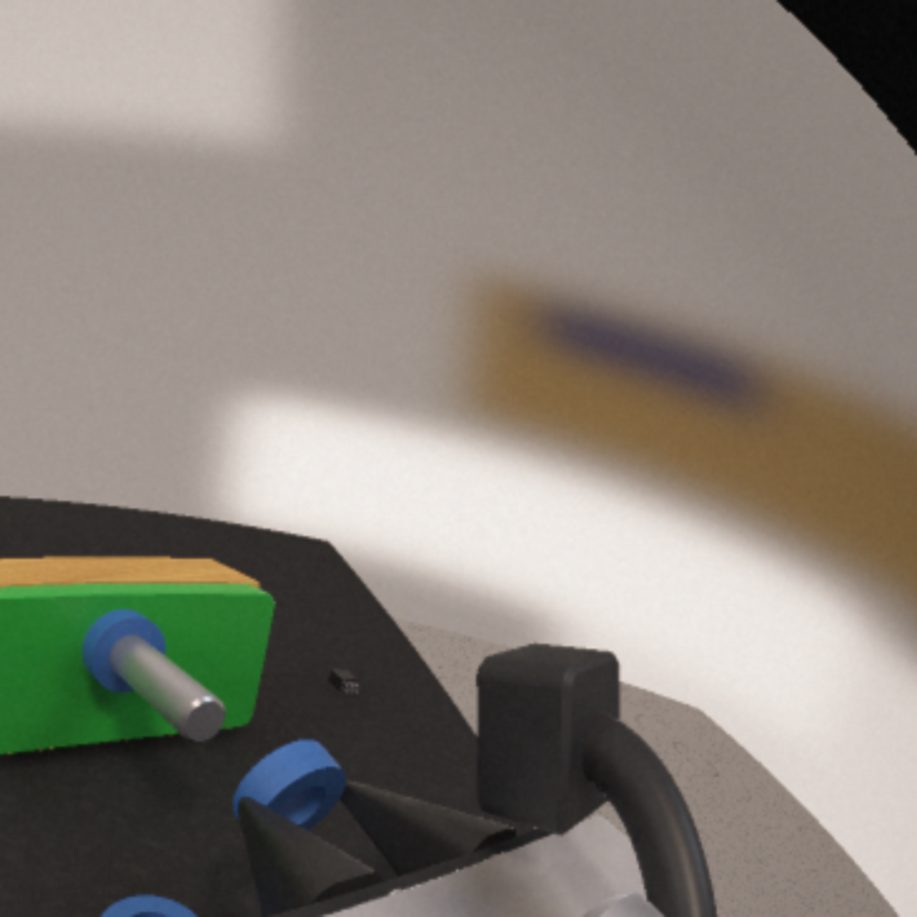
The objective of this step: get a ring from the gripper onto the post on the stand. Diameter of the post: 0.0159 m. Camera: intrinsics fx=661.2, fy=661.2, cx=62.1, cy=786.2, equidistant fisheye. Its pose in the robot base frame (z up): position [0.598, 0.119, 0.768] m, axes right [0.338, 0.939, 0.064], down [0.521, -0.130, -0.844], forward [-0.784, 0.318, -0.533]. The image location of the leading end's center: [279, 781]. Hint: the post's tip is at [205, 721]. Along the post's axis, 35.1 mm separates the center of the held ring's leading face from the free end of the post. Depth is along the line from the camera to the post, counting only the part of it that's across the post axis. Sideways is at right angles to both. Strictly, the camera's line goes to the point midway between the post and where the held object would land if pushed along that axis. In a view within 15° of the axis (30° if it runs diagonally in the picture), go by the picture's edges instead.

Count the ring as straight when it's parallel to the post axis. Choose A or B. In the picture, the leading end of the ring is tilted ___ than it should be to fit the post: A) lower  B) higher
B
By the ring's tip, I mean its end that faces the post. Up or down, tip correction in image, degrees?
Down 9°
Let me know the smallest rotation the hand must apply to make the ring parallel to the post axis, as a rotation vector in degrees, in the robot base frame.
[0, -14, -3]
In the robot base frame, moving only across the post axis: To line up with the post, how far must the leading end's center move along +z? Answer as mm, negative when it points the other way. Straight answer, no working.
0.3
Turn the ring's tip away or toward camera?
away
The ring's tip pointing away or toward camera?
toward
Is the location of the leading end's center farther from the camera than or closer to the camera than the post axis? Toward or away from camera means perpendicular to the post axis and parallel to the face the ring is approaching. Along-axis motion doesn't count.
Farther
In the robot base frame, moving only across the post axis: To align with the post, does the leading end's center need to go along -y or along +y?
-y
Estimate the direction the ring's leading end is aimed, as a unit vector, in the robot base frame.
[-0.97, -0.06, 0.24]
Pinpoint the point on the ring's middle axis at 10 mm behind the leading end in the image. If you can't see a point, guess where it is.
[299, 808]
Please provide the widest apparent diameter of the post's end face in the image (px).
45
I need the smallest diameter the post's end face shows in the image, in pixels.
33
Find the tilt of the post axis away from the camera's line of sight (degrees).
42
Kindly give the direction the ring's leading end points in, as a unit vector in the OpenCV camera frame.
[-0.36, -0.70, 0.61]
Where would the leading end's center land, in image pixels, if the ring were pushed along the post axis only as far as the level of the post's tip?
[213, 721]
